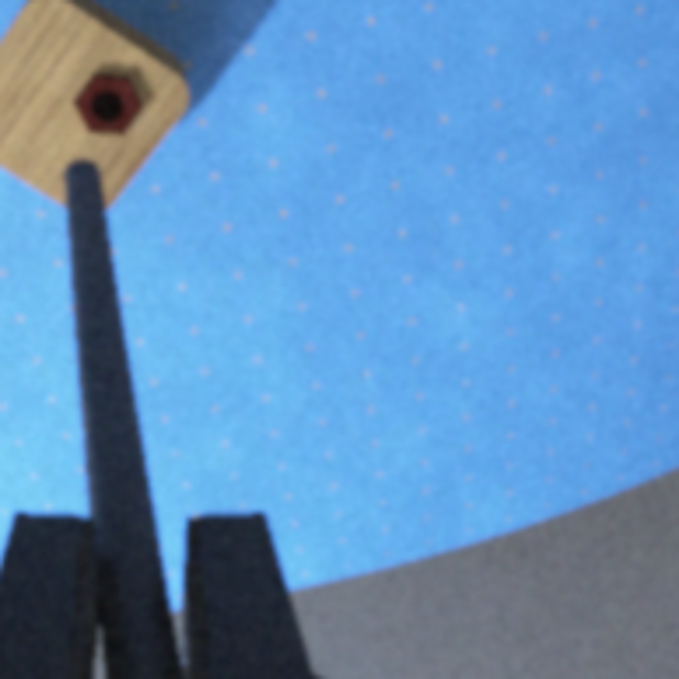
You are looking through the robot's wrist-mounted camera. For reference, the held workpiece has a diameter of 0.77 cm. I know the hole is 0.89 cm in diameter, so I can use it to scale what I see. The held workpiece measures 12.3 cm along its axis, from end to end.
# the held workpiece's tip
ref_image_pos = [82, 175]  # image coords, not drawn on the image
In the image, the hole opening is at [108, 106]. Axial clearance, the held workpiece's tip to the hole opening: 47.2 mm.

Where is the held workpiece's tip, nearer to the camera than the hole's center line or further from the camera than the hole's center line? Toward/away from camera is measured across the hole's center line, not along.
nearer
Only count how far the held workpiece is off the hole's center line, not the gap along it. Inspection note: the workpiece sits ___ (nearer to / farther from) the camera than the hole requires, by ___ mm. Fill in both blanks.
Nearer to, 2 mm
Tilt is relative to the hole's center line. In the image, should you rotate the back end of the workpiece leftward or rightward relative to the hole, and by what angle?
Leftward, 6°
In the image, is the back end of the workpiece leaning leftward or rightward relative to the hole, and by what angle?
Rightward, 6°
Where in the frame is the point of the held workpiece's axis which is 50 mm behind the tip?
[97, 317]
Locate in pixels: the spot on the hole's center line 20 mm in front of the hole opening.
[105, 136]
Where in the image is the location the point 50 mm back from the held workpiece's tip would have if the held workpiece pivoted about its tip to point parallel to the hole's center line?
[63, 313]
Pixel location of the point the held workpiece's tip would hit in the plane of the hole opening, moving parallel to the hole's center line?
[93, 96]
